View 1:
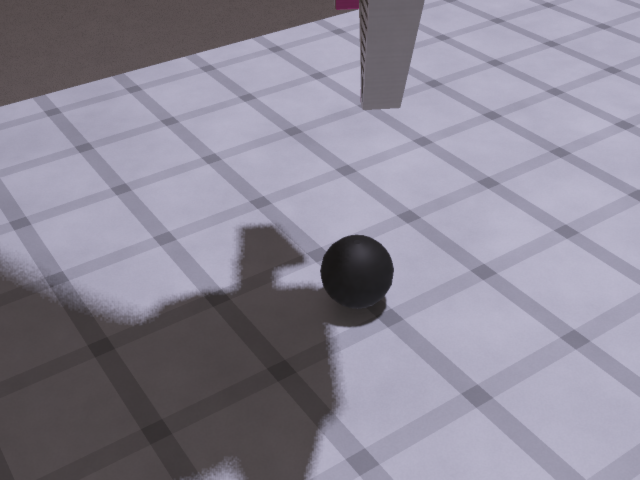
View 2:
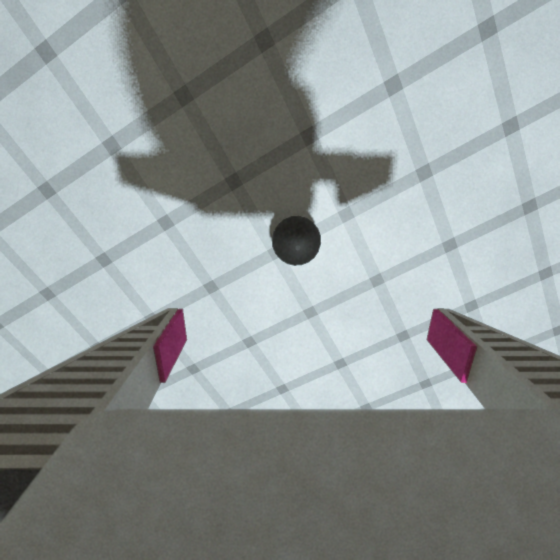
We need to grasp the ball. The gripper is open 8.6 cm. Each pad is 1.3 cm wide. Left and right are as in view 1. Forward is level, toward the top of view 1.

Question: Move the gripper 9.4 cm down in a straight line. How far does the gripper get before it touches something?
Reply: All the way
